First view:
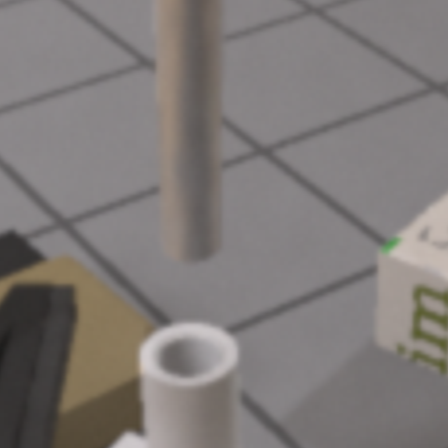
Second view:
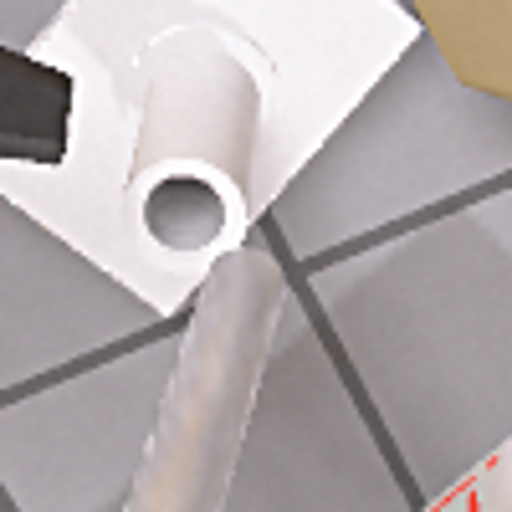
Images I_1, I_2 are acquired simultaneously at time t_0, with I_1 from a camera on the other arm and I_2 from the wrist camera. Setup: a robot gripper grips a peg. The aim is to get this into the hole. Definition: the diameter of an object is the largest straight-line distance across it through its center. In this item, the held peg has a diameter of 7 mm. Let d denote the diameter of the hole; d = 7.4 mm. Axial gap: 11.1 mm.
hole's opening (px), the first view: [189, 353]
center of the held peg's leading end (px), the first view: [191, 242]
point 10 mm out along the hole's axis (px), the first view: [185, 282]
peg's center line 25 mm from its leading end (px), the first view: [189, 57]
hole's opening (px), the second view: [184, 216]
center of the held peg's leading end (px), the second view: [246, 283]
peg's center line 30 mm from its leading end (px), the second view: [191, 452]
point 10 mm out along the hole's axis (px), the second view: [175, 263]
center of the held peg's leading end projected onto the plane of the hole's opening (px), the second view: [252, 231]
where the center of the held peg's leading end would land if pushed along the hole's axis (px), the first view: [195, 320]
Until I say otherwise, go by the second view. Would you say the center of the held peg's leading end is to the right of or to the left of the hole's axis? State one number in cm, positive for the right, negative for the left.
+0.62
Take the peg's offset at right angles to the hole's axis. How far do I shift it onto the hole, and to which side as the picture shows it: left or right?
6.2 mm to the left
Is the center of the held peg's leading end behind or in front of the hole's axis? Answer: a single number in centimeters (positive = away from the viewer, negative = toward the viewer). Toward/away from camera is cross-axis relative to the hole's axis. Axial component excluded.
+0.04
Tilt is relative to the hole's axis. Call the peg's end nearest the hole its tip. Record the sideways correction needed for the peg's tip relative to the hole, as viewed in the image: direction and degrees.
Left, 5.0°
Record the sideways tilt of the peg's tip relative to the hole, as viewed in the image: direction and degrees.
Right, 5.0°
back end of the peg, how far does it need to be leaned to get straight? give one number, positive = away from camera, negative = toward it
-1.9°
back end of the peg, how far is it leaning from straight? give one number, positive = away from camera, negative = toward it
+1.9°
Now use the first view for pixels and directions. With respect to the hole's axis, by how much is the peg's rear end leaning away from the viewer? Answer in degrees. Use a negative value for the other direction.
-5.1
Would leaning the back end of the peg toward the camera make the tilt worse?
Yes
